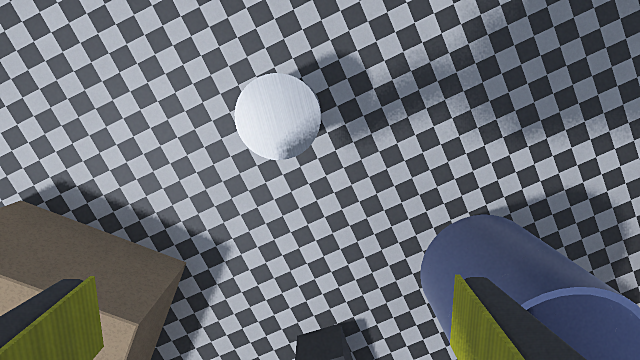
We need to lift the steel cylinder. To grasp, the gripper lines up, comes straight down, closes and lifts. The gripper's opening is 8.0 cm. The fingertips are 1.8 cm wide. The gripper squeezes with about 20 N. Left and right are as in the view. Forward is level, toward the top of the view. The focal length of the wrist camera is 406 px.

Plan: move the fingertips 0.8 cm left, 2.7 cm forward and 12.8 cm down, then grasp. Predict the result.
It's held firmly, and lifts cleanly.
